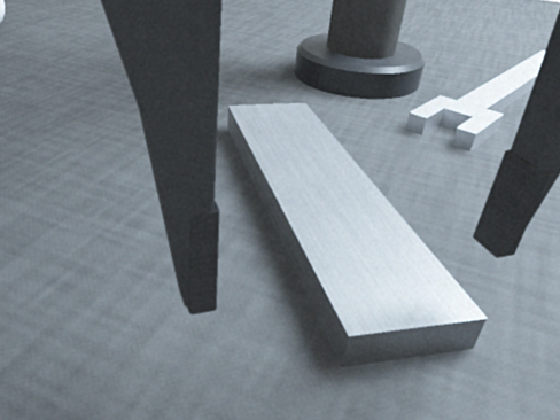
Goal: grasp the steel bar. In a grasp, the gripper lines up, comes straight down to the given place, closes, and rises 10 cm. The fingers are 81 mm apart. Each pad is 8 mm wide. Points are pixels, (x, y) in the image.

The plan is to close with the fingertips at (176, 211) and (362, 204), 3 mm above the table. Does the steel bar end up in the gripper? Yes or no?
No
